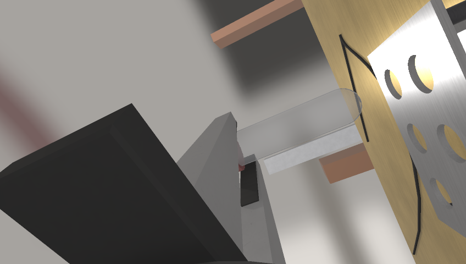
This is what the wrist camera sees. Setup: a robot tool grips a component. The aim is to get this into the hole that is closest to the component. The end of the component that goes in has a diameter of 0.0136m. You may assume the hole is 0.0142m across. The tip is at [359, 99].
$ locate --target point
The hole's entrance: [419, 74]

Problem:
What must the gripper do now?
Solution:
It's lined up and straight, so guide it straight in.
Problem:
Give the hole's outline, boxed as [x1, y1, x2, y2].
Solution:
[407, 55, 433, 93]
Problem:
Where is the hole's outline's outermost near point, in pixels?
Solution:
[430, 70]
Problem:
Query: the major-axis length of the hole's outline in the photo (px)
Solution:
42 px
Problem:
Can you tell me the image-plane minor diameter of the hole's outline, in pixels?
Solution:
21 px
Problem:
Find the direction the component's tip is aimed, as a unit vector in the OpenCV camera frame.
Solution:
[0.90, -0.38, -0.22]
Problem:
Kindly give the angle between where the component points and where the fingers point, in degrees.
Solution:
90.0°
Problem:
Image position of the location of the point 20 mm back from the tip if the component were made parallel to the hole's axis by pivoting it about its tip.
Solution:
[306, 121]
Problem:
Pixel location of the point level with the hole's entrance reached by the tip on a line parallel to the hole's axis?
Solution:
[419, 74]
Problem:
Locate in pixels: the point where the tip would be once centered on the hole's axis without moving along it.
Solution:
[359, 99]
